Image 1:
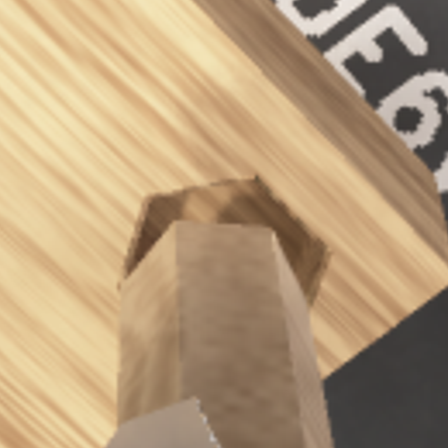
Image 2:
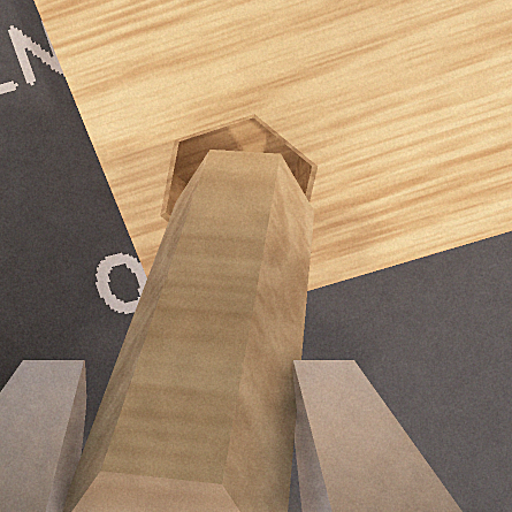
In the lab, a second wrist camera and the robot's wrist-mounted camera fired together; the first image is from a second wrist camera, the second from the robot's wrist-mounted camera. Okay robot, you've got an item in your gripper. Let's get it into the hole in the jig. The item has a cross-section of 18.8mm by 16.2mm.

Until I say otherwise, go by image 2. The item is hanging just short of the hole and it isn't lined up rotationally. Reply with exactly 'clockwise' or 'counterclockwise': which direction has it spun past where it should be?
clockwise
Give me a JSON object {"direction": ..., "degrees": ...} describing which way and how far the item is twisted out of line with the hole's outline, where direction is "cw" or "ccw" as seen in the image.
{"direction": "cw", "degrees": 19.7}
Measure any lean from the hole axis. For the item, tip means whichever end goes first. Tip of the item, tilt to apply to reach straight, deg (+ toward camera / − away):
-3.4°
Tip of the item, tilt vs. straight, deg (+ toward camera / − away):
3.4°
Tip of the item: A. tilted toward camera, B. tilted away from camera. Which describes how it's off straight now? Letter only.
A
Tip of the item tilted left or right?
Right
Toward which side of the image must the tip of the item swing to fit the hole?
Left
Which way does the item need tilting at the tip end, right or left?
Left
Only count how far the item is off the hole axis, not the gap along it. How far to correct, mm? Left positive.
0.8 mm
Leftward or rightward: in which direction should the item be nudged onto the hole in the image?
Leftward
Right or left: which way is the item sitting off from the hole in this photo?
right
